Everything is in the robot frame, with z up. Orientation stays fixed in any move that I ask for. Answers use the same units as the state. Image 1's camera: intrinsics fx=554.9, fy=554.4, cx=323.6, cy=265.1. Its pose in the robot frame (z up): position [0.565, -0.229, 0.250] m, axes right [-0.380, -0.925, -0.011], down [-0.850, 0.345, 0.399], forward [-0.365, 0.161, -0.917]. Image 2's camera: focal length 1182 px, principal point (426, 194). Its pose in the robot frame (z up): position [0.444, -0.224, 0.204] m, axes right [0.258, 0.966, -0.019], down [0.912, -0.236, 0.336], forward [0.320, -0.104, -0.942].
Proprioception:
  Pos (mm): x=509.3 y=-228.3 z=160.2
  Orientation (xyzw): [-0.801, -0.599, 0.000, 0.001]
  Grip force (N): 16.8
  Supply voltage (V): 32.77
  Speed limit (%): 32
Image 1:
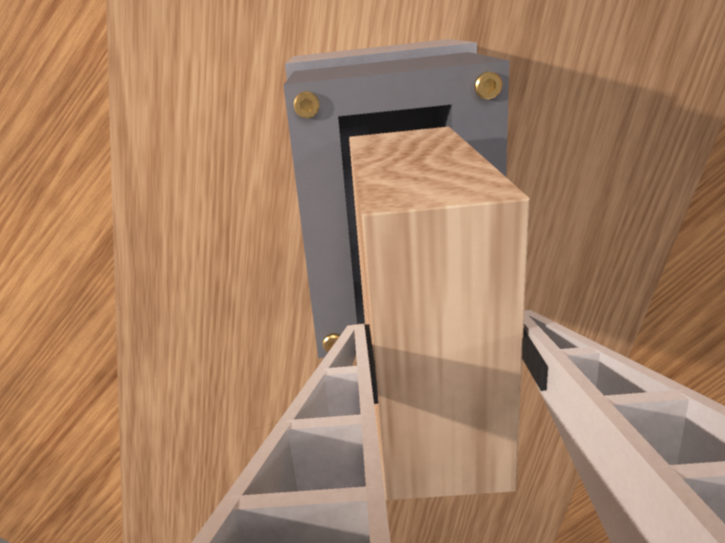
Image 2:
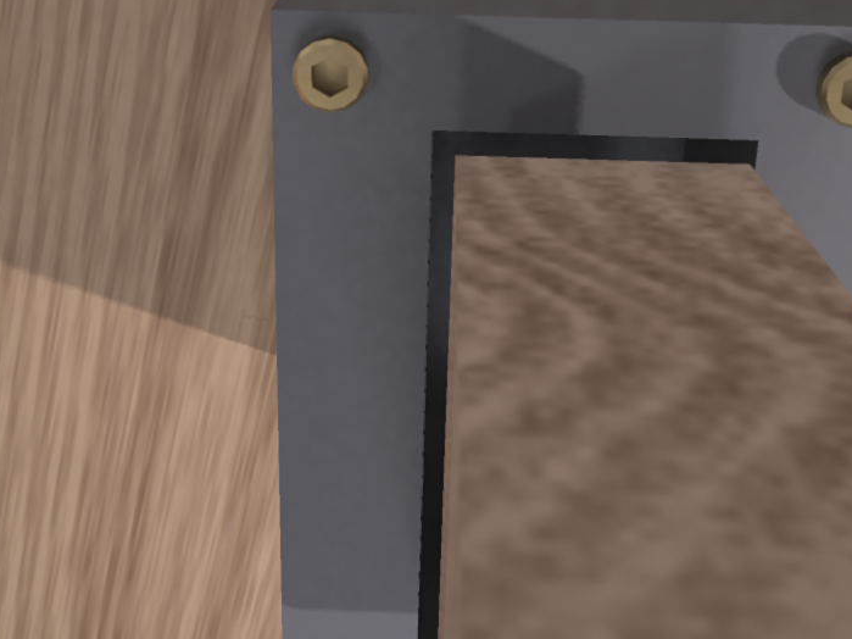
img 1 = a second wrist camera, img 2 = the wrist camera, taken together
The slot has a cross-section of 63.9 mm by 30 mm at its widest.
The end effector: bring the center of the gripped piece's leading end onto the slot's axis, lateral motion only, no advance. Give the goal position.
x=511.4 y=-228.8 z=160.2
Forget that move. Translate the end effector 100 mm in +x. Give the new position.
x=609.3 y=-228.3 z=160.2
